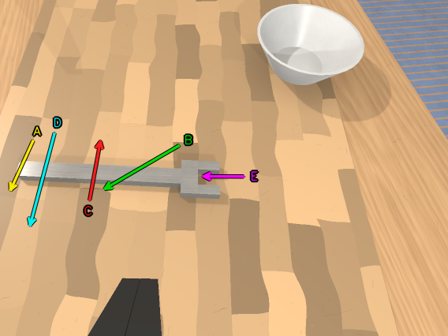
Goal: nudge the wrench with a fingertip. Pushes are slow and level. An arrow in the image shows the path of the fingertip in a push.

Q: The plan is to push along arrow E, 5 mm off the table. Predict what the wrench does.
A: It slides along with almost no turn.
